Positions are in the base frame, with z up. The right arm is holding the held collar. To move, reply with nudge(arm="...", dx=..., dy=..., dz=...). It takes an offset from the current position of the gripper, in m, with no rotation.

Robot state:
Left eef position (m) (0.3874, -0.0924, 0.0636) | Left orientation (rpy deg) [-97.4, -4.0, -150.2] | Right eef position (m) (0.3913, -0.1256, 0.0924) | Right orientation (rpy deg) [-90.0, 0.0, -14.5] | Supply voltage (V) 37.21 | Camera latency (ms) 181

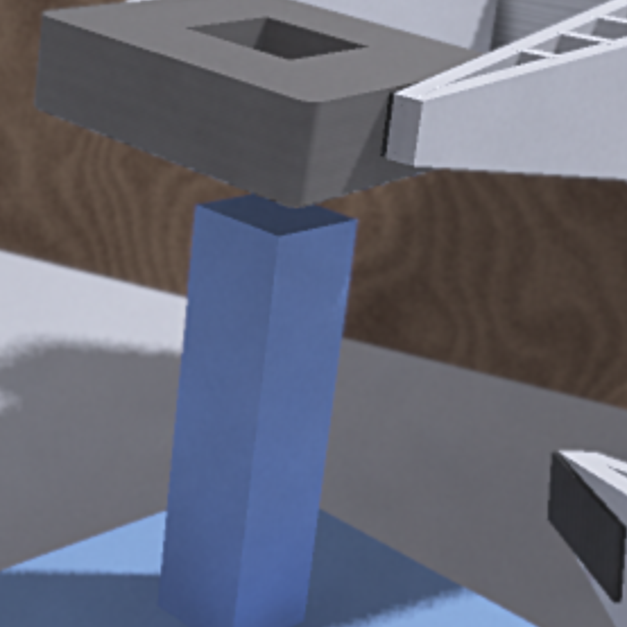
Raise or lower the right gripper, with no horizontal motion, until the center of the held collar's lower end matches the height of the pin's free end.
nudge(arm="right", dx=0.0000, dy=0.0000, dz=-0.0096)
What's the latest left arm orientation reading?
[-97.4, -4.0, -150.2]
